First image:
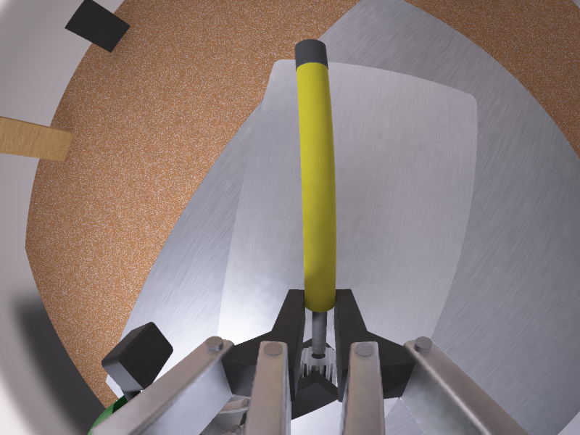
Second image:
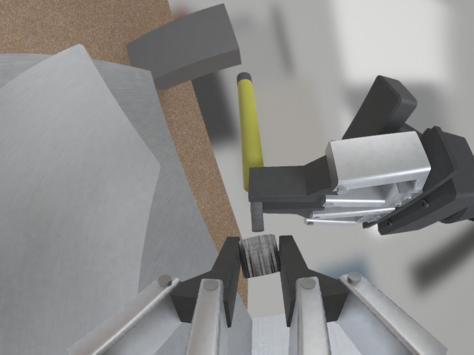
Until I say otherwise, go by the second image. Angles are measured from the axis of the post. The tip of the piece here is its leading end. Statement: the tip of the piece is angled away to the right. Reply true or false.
false
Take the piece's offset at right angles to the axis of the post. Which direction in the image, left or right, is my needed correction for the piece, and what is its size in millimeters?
Right, 1.1 mm
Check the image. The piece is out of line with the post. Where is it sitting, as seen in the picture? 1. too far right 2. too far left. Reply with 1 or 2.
2
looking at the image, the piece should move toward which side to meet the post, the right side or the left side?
the right side
